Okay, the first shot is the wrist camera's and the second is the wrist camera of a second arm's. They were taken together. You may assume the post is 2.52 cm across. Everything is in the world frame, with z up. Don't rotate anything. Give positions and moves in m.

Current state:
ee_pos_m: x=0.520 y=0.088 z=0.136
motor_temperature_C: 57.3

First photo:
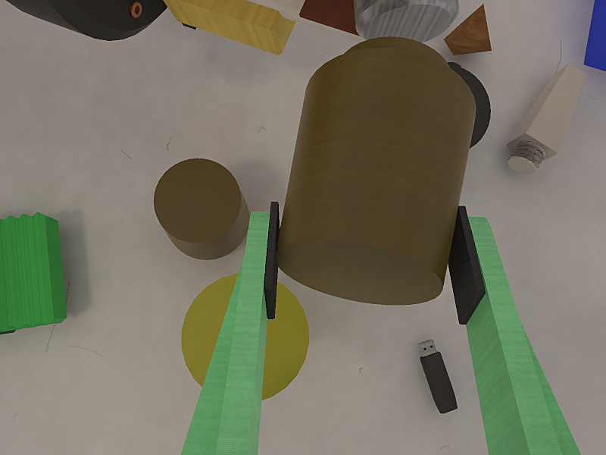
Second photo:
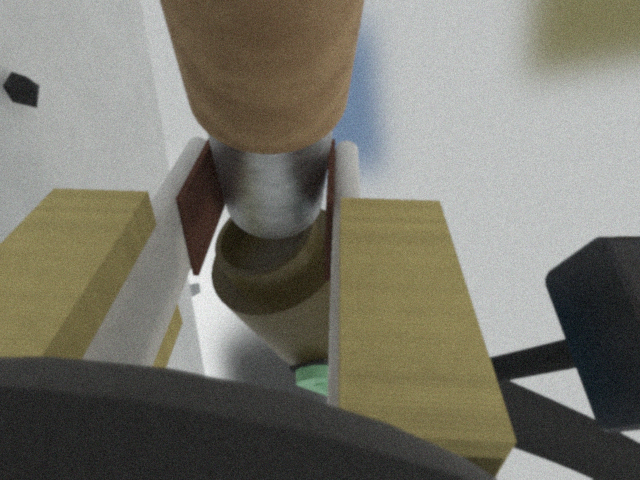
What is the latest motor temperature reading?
57.3 C
